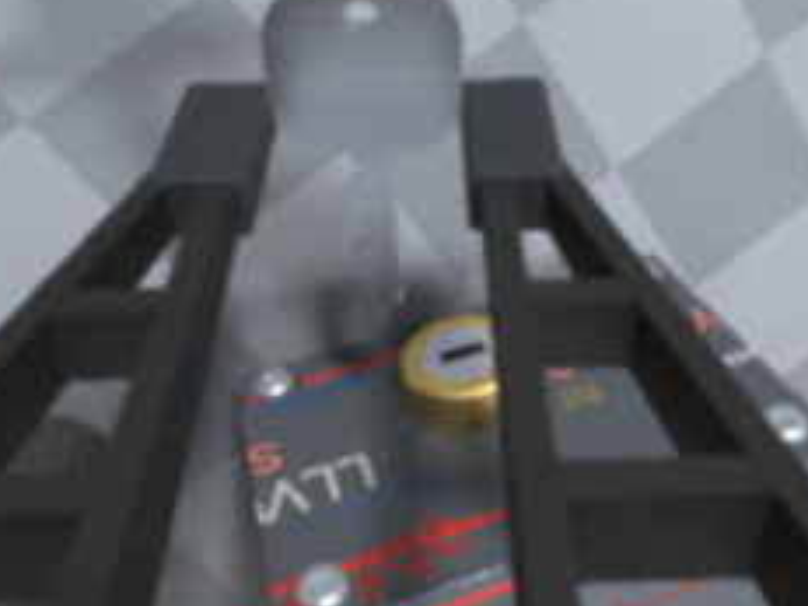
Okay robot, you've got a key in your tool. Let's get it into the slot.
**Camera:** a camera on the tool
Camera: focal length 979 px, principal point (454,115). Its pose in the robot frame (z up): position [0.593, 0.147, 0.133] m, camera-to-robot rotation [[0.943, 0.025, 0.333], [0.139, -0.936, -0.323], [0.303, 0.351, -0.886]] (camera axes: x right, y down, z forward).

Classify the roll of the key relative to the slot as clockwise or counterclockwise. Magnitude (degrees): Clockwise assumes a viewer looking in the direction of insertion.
Can't tell exactly from this view: probably between 25° clockwise and 6° counterclockwise. A closer look or another angle would help.

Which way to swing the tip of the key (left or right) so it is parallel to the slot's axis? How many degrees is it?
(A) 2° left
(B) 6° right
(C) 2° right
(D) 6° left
B

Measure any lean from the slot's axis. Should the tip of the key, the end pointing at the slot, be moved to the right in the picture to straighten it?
Yes

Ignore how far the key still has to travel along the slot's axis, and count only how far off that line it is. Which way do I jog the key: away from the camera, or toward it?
away

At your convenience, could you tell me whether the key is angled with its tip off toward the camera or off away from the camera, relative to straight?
Away

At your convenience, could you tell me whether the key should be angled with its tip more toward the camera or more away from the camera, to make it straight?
Toward

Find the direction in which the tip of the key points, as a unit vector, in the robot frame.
[0.19, -0.97, -0.15]

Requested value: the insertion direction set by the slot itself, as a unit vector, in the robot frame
[0.28, -0.96, 0.00]
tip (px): (377,316)
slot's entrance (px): (462,352)
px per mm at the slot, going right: 7.0
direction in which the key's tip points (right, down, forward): [0.00, 0.86, 0.51]
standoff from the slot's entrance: 10 mm
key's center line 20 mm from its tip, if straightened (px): (353,186)
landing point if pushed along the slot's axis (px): (389,375)
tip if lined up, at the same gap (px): (453,293)
